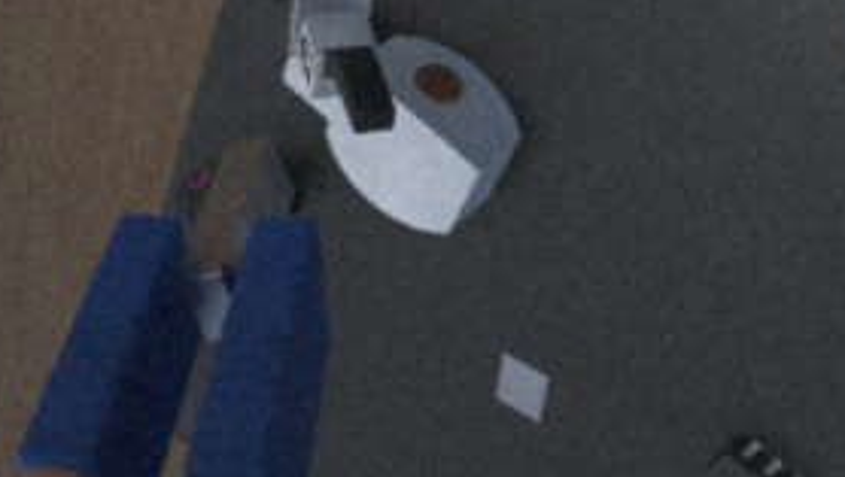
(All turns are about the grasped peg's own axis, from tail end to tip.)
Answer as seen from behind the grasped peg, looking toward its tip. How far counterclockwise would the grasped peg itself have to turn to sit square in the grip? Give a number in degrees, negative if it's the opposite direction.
-17.2

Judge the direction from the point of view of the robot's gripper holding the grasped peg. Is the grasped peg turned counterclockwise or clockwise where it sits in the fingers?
counterclockwise
